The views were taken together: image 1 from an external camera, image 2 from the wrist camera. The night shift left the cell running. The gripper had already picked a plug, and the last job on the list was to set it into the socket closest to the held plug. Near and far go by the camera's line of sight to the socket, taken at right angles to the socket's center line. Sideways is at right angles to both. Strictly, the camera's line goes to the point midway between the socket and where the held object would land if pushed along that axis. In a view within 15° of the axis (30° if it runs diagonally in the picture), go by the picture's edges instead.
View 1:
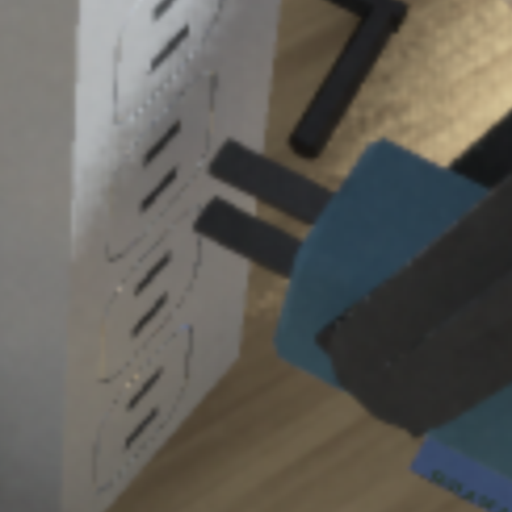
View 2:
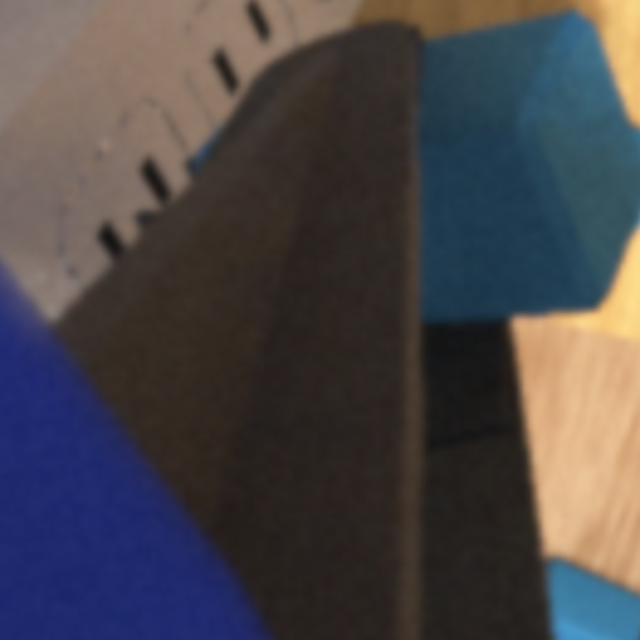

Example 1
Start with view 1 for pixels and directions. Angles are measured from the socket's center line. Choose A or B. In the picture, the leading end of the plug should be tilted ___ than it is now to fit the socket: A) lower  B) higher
B
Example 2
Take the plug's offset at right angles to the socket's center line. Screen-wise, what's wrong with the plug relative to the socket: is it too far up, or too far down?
It's too far up on the screen.
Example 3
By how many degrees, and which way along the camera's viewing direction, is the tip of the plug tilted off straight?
5.1° toward the camera
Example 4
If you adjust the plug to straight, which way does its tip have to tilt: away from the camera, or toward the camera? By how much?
Away from the camera, 5.1 degrees
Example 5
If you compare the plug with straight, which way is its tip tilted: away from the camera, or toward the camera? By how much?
Toward the camera, 5.1 degrees
